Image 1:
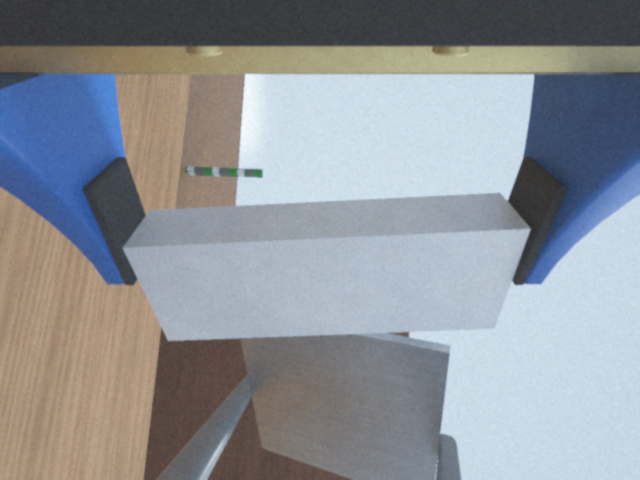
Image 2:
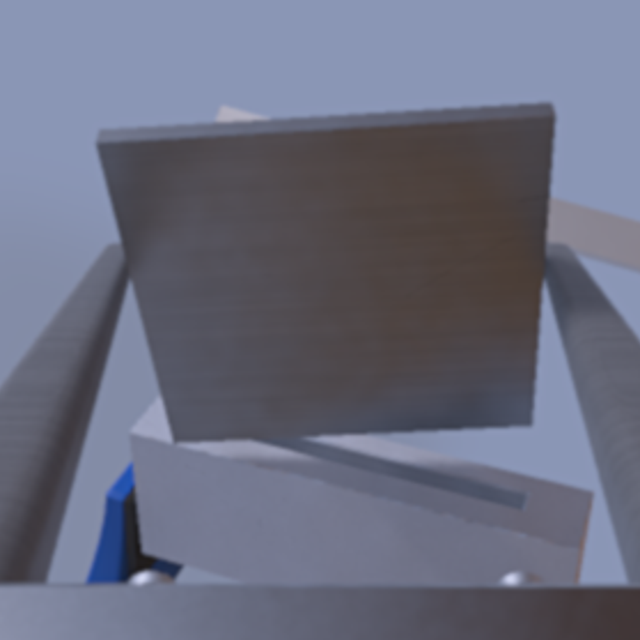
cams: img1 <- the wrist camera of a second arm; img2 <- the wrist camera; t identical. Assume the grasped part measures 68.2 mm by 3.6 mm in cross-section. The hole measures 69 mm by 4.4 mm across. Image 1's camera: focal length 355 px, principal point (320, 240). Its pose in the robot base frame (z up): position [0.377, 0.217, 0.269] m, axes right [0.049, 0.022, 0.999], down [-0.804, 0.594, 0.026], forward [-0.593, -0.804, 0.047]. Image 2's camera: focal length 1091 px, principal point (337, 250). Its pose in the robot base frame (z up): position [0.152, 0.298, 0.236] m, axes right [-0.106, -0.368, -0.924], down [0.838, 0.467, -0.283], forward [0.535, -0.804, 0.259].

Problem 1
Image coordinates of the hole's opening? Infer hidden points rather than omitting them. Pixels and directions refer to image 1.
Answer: (332, 311)
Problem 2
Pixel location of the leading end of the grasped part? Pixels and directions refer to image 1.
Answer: (332, 326)
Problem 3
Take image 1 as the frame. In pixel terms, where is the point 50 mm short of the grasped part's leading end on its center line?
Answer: (338, 435)
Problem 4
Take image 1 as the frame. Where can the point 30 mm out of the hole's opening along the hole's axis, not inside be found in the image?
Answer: (335, 370)
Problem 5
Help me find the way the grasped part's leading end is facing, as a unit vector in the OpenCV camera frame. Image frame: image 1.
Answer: [-0.06, -0.90, -0.42]
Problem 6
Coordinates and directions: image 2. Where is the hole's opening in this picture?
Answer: (349, 456)
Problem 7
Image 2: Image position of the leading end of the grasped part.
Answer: (351, 428)
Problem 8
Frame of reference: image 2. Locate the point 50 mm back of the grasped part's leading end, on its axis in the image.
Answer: (333, 227)
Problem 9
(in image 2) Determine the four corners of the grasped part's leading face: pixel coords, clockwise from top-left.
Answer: (175, 429), (529, 412), (532, 427), (173, 444)
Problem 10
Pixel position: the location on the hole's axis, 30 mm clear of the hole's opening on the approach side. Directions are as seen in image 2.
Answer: (351, 327)
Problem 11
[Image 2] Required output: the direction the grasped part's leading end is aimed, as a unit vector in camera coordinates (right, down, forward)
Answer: [0.07, 0.75, 0.66]
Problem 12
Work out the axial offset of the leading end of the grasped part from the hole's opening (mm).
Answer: 6.8 mm
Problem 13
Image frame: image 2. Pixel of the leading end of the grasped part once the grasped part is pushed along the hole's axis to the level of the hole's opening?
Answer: (351, 456)
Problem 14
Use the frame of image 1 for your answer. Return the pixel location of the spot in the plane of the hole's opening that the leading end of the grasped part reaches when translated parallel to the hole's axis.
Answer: (331, 310)
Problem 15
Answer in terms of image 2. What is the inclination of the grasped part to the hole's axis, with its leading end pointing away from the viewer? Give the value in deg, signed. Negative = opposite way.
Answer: 11
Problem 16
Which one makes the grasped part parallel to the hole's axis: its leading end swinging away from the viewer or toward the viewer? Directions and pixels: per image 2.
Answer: toward
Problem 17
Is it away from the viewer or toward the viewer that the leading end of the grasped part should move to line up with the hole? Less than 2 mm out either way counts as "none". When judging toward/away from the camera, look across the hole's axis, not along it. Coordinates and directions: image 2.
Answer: none
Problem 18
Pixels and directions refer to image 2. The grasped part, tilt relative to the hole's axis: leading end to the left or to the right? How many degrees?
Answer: right, 4°
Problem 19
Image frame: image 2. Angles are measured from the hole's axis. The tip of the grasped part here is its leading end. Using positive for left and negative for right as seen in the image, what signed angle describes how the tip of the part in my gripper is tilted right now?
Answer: -4°
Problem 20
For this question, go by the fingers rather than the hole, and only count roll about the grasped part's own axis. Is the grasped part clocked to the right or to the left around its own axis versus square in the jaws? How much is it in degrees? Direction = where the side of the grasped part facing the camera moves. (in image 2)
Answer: 0°
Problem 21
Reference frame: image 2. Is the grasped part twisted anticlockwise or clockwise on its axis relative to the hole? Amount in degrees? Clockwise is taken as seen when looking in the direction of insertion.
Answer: anticlockwise, 20°
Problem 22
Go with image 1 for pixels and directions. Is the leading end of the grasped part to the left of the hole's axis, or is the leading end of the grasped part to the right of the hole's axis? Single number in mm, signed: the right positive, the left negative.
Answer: -0.4
